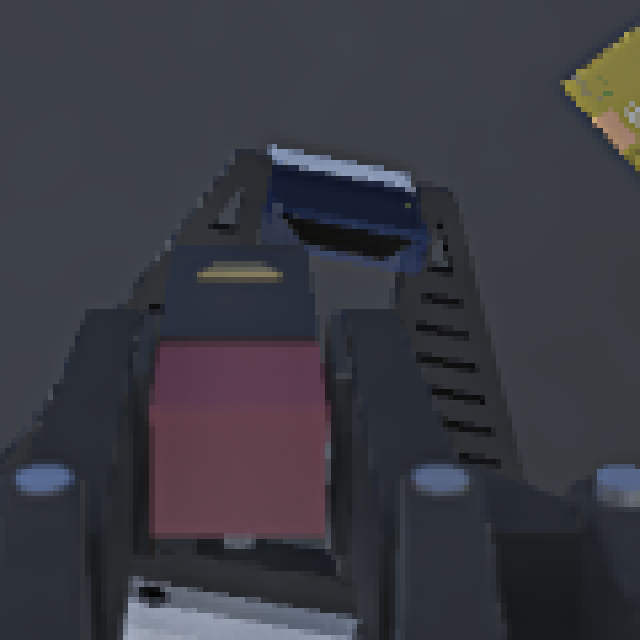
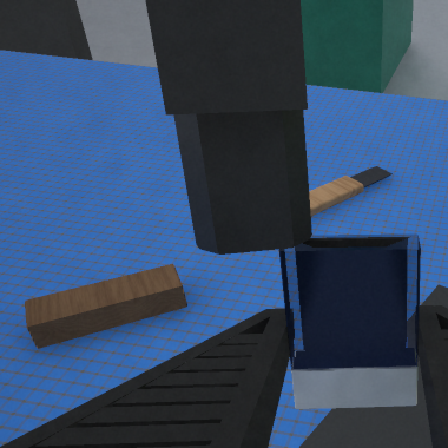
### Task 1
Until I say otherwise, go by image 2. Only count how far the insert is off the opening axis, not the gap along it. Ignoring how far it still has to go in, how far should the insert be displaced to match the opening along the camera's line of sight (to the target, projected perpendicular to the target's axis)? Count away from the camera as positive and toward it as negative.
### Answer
+2.7 mm

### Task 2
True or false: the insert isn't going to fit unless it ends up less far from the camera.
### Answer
False

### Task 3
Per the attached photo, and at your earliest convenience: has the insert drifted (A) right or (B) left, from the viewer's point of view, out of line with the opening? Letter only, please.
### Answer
B

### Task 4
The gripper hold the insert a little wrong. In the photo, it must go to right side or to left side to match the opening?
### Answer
Right side

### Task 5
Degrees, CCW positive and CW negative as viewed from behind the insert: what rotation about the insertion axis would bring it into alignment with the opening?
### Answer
-11°

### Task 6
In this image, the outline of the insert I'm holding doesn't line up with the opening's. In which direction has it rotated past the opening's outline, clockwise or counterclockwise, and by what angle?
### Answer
Counterclockwise, 11°.
